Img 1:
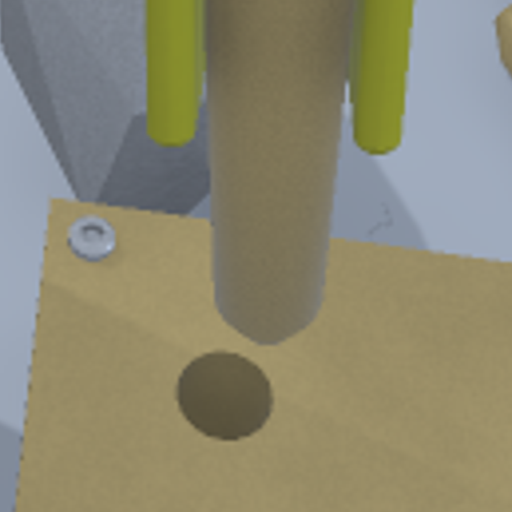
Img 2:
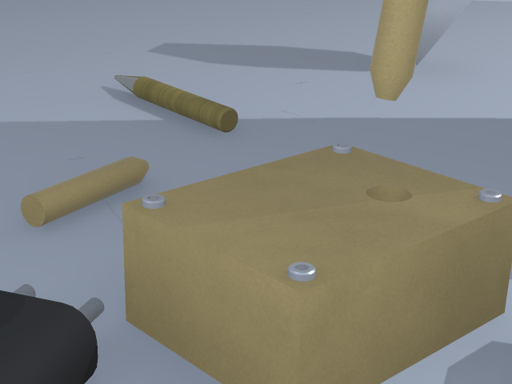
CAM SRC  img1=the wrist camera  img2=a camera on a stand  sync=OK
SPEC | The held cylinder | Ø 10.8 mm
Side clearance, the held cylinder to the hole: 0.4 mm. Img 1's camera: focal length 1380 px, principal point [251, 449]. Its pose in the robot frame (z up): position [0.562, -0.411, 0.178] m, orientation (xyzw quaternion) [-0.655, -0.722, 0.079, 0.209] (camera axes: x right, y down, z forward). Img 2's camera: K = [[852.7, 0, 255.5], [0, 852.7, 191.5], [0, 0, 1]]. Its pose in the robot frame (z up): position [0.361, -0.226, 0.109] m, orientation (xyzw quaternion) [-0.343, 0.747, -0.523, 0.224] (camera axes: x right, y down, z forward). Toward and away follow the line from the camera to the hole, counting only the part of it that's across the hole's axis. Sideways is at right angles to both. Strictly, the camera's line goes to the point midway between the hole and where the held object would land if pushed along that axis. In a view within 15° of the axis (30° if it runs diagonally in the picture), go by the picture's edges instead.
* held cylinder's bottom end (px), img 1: [267, 323]
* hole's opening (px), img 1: [225, 395]
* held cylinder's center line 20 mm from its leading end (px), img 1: [271, 213]
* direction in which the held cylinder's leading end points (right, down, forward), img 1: [-0.01, 0.40, 0.91]
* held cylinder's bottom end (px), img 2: [385, 98]
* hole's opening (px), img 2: [388, 193]
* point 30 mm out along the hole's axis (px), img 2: [398, 78]
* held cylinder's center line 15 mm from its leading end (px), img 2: [398, 38]
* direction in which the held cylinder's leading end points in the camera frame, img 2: [-0.16, 0.96, 0.23]
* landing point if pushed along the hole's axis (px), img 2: [378, 190]
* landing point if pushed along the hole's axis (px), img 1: [224, 420]
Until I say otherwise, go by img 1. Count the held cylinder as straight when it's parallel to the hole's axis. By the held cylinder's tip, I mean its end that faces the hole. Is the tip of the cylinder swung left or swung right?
It's swung right.
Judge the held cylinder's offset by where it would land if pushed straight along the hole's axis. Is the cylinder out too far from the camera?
No
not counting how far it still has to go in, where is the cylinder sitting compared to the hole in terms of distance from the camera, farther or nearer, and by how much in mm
nearer, 3.1 mm
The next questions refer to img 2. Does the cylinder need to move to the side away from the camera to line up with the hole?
No
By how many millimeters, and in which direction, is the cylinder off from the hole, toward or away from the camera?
1.9 mm away from the camera
